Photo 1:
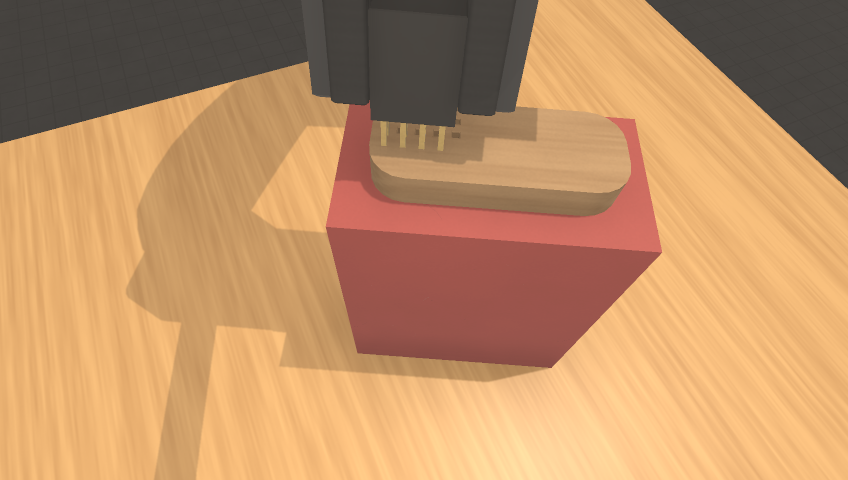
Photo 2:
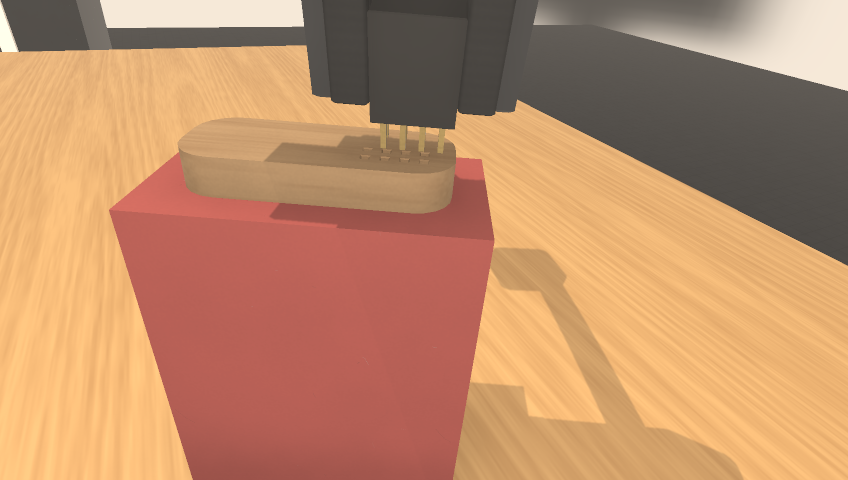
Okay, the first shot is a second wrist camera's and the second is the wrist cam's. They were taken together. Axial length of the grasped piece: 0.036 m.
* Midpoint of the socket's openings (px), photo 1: [429, 125]
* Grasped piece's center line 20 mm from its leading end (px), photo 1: [416, 72]
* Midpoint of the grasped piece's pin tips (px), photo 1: [412, 141]
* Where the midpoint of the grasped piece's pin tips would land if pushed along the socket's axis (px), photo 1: [412, 143]
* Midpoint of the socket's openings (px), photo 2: [395, 155]
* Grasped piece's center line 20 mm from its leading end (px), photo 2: [415, 74]
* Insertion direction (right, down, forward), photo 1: [-0.04, 0.50, 0.86]
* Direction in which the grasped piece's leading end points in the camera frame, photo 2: [-0.06, 0.69, 0.72]

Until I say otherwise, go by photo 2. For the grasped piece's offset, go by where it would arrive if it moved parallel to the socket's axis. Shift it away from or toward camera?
Toward

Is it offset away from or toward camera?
Away
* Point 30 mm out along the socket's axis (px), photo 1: [435, 33]

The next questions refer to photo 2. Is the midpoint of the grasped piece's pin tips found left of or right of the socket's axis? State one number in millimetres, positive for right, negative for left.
4.4
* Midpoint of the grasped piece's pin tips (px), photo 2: [412, 143]
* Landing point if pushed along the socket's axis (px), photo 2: [412, 146]

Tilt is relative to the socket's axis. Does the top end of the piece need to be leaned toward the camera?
No
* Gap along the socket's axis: 0.9 mm
